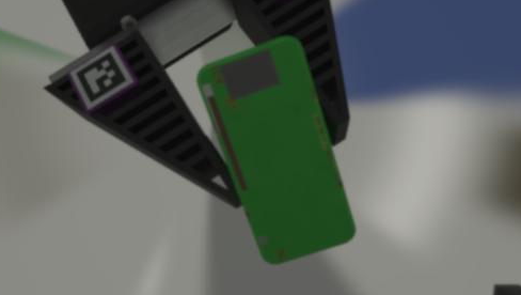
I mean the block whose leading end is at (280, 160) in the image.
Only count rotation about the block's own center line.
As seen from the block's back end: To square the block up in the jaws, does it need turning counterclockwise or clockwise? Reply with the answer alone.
Clockwise
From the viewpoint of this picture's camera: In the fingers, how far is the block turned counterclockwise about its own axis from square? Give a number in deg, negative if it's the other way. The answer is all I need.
-12
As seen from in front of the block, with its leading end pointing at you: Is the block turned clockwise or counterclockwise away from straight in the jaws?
Clockwise
